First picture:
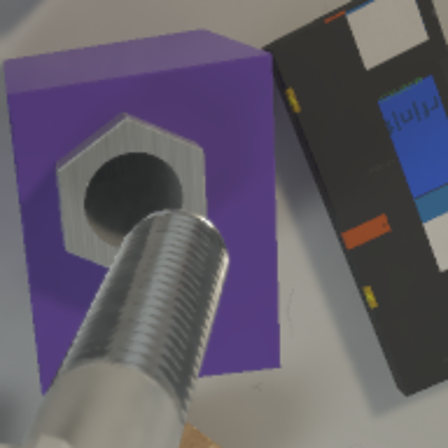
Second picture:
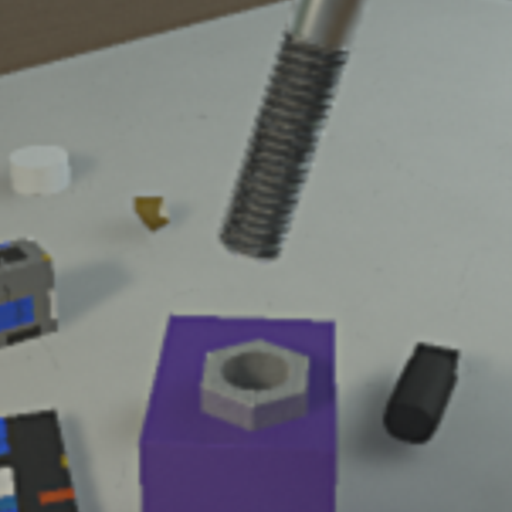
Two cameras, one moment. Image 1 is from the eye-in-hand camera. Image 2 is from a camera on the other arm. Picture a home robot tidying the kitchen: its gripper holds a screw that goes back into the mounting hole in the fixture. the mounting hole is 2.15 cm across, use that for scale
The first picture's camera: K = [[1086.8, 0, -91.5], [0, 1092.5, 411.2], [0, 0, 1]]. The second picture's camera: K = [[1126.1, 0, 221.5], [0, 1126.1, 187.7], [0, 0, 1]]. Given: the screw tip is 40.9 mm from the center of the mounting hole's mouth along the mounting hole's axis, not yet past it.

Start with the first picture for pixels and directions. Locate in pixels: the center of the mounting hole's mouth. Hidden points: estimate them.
(133, 201)

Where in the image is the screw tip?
(174, 258)

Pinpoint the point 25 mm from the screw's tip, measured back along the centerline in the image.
(153, 311)

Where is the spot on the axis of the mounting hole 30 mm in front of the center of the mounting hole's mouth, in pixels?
(151, 234)

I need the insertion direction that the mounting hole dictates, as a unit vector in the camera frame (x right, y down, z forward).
[0.07, -0.39, 0.92]

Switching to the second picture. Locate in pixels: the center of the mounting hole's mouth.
(255, 370)

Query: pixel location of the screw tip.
(248, 246)

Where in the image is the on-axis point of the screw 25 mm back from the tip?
(274, 169)

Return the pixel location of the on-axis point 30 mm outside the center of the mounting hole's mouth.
(256, 284)

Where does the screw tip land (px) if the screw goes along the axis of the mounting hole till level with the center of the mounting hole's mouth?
(247, 366)

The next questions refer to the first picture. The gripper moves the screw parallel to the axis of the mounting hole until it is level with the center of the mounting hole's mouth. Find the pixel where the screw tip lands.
(145, 210)

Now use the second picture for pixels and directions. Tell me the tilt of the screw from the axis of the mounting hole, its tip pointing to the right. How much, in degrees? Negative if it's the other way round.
-17

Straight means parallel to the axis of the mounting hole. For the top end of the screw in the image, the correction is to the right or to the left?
left

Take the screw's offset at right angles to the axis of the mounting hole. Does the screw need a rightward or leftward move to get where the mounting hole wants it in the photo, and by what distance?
Rightward, 2 mm

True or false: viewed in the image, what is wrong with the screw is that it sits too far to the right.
False

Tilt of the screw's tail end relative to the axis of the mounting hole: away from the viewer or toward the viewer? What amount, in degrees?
3° away

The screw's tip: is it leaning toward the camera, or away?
toward

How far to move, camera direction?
2 mm toward the camera.

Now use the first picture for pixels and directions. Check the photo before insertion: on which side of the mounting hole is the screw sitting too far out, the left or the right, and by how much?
The right, 3 mm

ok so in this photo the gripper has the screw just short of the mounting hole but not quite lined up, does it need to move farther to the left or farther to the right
farther to the left
